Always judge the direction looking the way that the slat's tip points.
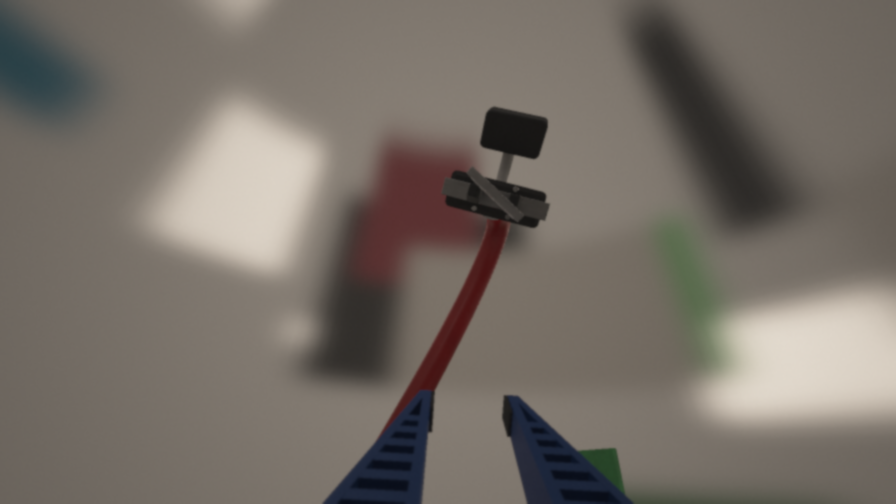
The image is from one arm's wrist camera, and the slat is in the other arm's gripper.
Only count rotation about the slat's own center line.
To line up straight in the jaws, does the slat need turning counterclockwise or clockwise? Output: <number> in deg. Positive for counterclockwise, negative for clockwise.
-29

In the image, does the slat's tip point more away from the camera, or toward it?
toward

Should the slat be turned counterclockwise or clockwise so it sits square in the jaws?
clockwise
